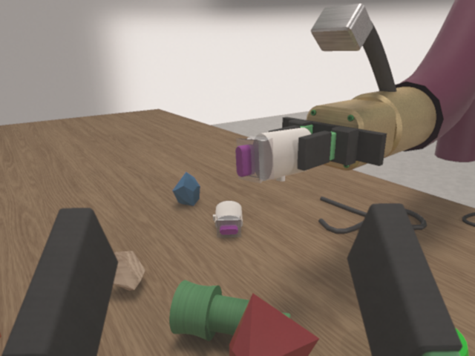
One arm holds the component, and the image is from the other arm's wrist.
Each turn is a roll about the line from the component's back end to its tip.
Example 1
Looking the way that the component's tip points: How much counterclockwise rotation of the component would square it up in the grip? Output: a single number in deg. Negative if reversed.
7
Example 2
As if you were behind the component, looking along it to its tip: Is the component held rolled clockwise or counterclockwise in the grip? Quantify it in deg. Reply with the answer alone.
Clockwise, 7°
